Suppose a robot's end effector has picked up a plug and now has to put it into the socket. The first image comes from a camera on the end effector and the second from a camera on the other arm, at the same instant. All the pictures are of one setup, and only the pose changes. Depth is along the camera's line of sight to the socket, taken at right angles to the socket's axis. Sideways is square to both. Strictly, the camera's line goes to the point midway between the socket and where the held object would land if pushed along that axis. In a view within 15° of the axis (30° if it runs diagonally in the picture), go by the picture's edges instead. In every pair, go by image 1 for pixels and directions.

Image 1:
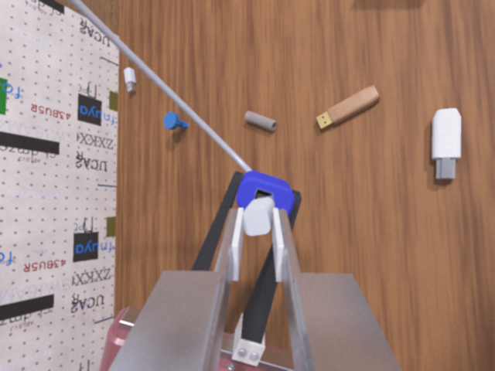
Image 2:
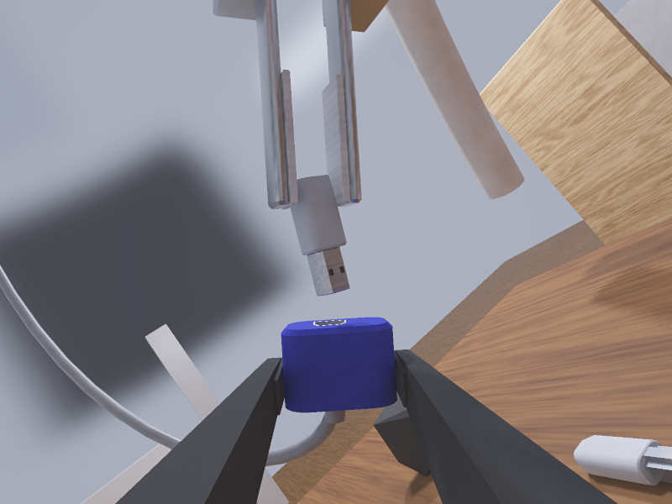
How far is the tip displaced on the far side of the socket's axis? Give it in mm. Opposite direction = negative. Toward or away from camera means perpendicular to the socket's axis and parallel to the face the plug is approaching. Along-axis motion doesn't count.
0.8
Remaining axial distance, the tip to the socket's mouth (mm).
8.5 mm

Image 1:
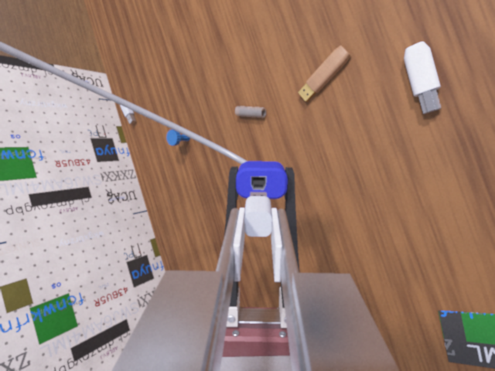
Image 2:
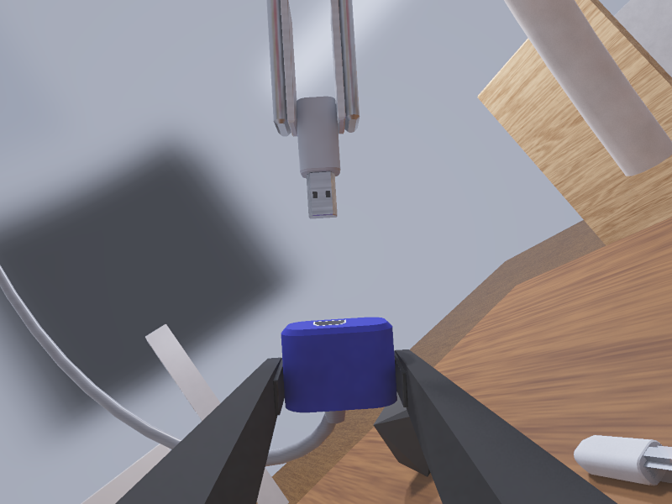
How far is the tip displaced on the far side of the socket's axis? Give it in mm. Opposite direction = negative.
0.0
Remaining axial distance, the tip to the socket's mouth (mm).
29.6 mm

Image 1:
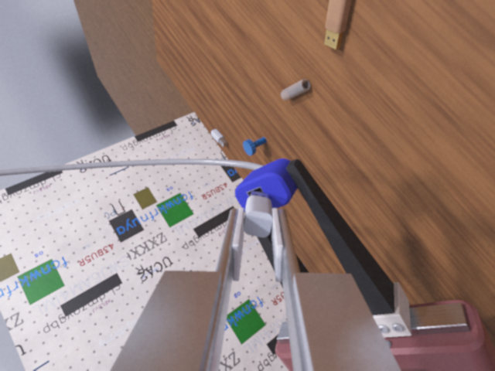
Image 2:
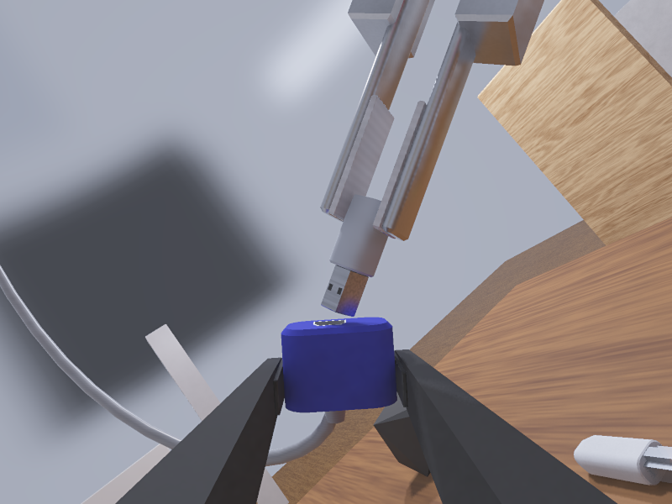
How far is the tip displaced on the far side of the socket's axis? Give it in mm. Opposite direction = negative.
-1.5
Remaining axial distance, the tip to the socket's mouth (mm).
3.4 mm

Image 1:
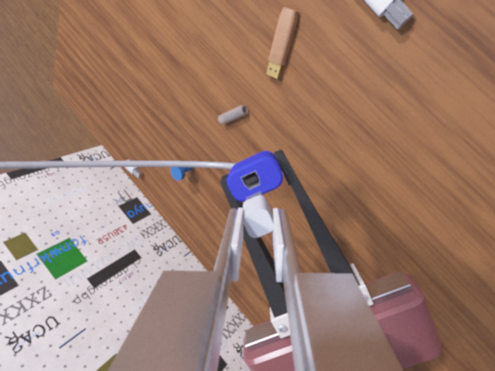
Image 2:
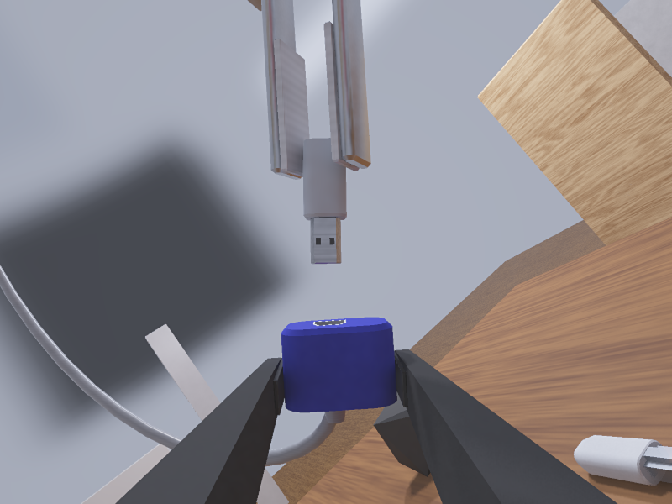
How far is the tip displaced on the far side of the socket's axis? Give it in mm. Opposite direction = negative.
5.6
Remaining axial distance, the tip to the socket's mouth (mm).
16.5 mm

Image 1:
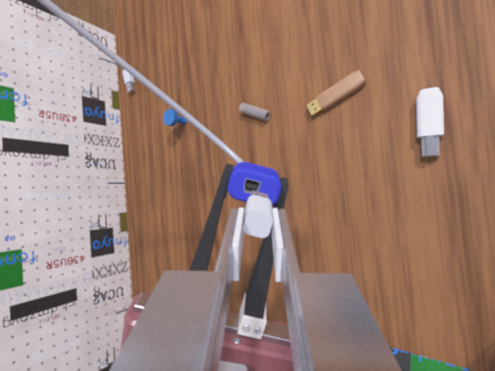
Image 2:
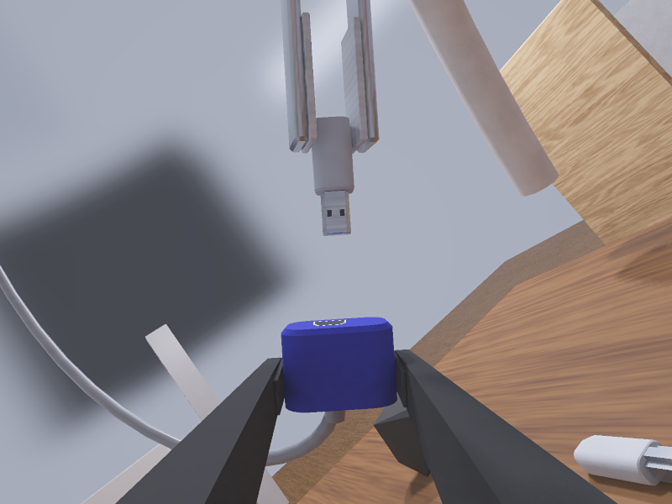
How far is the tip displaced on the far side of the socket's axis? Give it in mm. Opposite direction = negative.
-1.0
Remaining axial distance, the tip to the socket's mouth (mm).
24.6 mm
